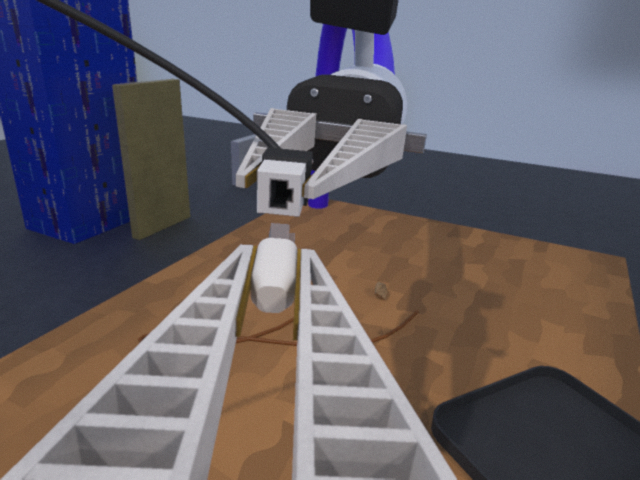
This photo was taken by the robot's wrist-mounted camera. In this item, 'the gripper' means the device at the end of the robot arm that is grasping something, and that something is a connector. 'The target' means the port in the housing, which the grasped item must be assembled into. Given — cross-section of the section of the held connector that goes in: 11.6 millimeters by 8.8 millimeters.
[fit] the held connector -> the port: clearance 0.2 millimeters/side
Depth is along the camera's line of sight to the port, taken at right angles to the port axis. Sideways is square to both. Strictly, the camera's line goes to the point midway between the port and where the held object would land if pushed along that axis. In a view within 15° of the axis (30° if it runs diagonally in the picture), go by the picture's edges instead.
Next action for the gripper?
Swing the connector's rear end 5 deg left and 2 deg away from the camera, pivoting on its tip. Shift the connector 7 mm left and 4 mm toward the camera. Then slide it straight in.
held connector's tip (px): (279, 238)
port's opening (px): (278, 194)
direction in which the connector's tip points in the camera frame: [-0.02, -0.42, 0.91]
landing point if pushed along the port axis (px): (290, 208)
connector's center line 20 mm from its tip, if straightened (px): (270, 263)
